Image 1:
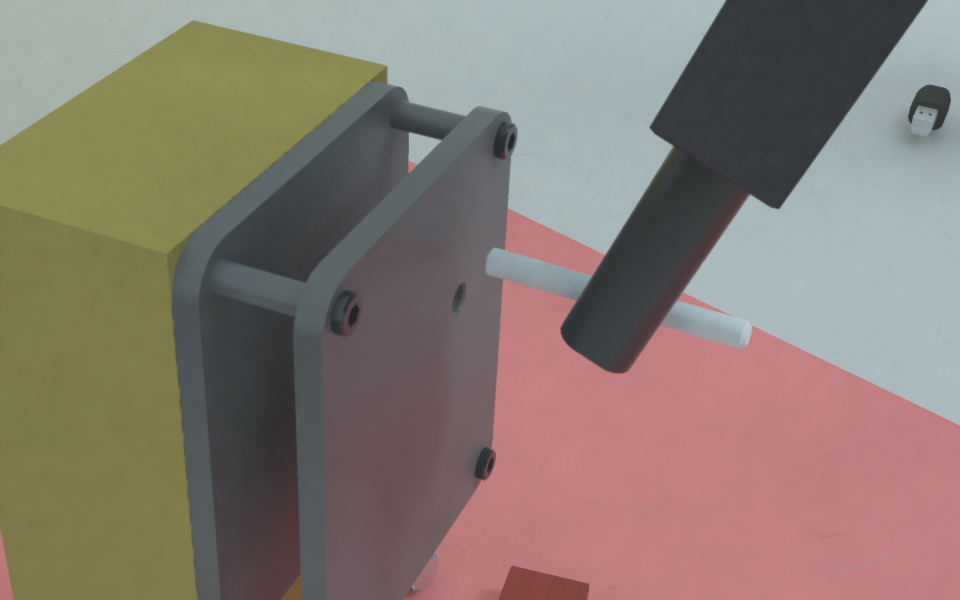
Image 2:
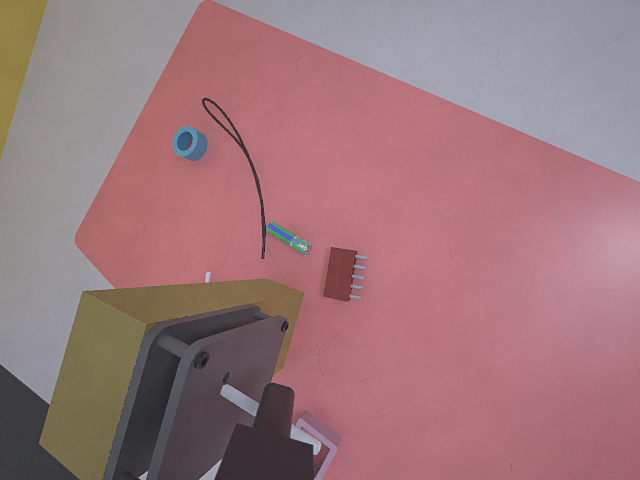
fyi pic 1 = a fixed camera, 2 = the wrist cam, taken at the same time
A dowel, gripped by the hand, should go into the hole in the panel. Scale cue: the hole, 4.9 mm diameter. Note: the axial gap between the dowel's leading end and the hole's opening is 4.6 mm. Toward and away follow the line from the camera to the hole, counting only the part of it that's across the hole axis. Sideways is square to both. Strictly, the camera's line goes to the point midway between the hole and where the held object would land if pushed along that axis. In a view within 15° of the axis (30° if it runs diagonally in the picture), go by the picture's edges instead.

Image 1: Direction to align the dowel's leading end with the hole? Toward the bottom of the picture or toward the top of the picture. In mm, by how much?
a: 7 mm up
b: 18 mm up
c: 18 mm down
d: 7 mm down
d

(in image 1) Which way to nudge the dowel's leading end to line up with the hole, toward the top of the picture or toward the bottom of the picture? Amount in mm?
Down, 7 mm

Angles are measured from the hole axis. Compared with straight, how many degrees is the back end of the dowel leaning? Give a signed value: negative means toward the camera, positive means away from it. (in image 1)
-3°

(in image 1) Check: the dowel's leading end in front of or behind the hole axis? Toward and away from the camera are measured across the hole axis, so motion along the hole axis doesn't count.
In front

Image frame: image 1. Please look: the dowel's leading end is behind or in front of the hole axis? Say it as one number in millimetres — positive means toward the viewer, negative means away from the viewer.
5

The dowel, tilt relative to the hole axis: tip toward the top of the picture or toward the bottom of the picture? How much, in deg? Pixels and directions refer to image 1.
Up, 1°

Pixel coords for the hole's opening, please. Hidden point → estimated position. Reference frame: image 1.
(459, 298)

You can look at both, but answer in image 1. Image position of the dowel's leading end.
(487, 260)

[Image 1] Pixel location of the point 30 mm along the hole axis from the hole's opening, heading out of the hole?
(627, 345)

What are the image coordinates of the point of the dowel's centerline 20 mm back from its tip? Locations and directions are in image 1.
(600, 292)

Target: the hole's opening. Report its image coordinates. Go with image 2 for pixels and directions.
(227, 377)

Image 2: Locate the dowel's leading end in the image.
(222, 388)

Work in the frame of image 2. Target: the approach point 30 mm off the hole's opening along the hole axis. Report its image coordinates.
(285, 408)

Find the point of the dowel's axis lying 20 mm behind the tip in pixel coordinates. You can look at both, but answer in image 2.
(262, 413)

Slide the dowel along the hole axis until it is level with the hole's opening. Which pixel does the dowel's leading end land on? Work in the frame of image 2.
(214, 383)

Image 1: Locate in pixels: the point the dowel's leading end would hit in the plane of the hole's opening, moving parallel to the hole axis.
(462, 253)

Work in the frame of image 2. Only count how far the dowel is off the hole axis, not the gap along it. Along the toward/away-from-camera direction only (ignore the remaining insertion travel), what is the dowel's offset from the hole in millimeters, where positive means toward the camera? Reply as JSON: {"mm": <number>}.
{"mm": 8}

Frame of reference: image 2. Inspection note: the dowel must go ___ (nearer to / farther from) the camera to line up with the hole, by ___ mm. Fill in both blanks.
Farther from, 8 mm
